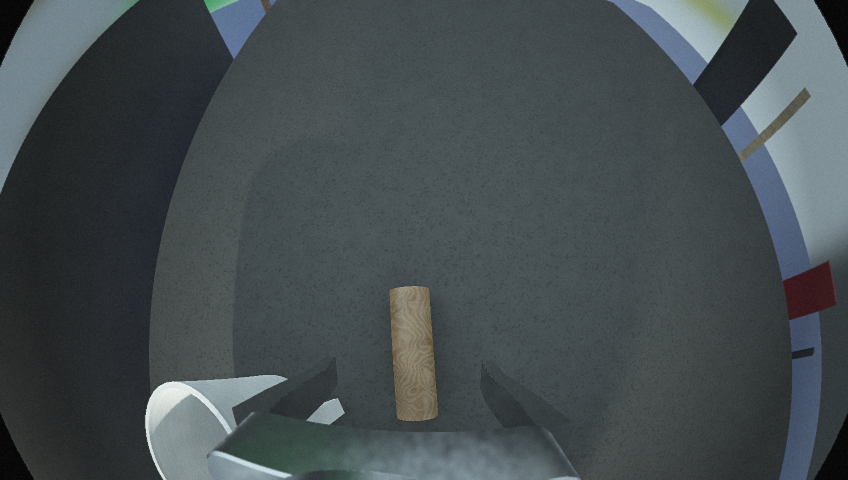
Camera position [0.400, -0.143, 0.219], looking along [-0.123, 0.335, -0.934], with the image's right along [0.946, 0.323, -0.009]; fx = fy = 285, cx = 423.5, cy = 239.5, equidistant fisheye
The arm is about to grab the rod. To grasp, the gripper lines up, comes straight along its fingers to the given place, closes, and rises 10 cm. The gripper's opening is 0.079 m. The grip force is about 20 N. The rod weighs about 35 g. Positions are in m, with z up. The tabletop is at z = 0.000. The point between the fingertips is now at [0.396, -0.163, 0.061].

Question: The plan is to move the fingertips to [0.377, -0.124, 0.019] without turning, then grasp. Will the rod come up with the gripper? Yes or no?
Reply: Yes

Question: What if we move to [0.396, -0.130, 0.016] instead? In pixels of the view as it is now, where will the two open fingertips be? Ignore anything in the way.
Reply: [371, 324] and [482, 325]

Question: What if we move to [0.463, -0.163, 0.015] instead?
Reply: [446, 397] and [552, 388]

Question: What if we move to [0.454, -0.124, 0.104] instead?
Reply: [469, 342] and [629, 326]
